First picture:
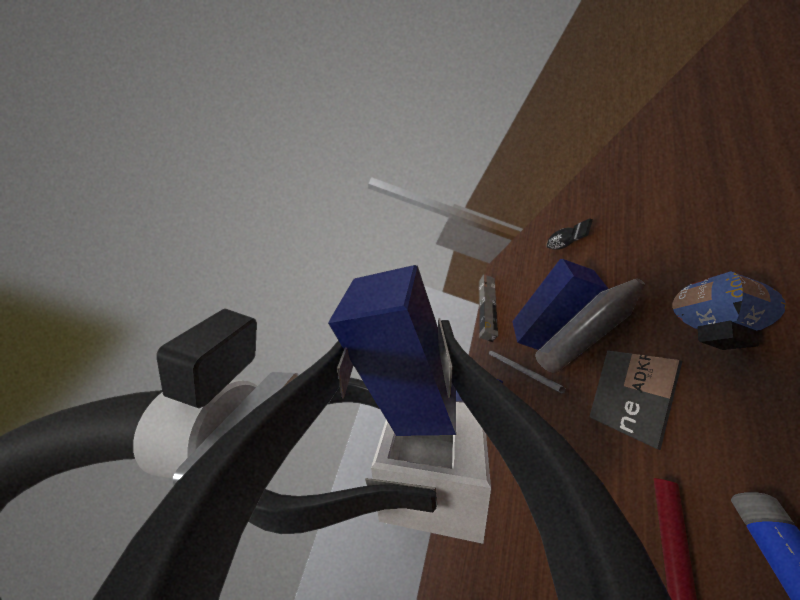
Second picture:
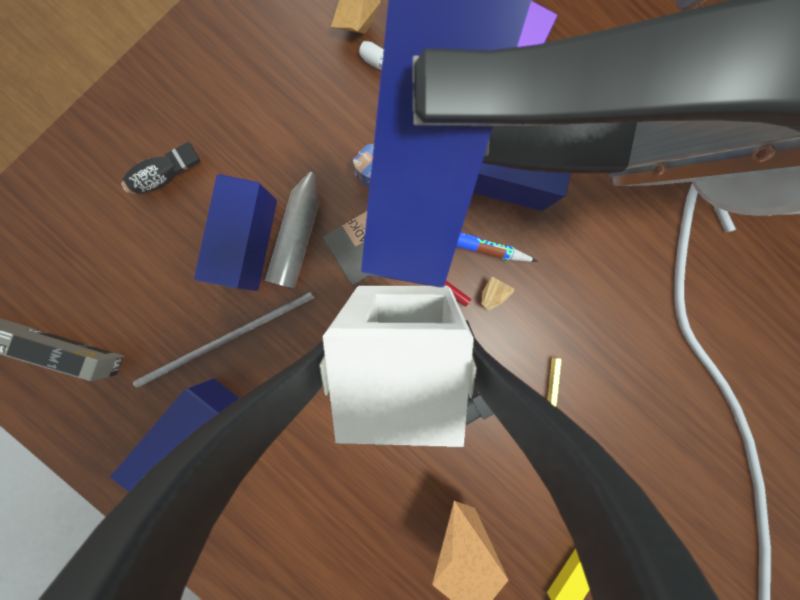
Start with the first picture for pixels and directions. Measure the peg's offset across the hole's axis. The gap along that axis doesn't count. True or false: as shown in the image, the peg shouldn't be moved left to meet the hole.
False
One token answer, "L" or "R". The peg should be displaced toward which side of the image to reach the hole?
L
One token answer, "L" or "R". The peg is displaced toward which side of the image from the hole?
R
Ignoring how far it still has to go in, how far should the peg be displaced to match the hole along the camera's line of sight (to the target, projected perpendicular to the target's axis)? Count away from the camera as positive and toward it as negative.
-2 mm
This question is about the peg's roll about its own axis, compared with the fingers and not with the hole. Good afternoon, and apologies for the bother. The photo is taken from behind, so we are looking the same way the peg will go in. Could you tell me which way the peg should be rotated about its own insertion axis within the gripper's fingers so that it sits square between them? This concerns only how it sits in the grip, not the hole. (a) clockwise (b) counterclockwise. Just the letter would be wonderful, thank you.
b
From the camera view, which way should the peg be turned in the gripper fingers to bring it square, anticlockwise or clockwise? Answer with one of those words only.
anticlockwise
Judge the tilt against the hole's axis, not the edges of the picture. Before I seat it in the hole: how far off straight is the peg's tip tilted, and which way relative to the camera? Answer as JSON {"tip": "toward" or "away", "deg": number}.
{"tip": "away", "deg": 9}
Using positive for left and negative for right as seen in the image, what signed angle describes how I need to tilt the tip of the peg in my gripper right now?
15°
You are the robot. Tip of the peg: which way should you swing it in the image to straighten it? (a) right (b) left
b
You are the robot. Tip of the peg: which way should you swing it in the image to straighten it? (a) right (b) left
b
